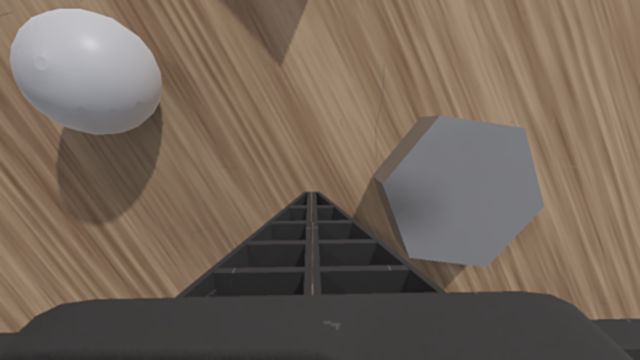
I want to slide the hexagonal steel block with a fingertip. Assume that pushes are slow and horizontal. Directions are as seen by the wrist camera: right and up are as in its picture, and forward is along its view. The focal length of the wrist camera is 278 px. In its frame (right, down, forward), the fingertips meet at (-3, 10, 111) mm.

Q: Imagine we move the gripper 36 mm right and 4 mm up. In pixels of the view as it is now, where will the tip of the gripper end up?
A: (401, 196)

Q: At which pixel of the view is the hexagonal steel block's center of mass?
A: (452, 190)

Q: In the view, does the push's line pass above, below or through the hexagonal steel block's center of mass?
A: Through it

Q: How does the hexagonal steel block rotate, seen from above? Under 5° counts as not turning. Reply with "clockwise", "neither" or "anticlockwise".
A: neither
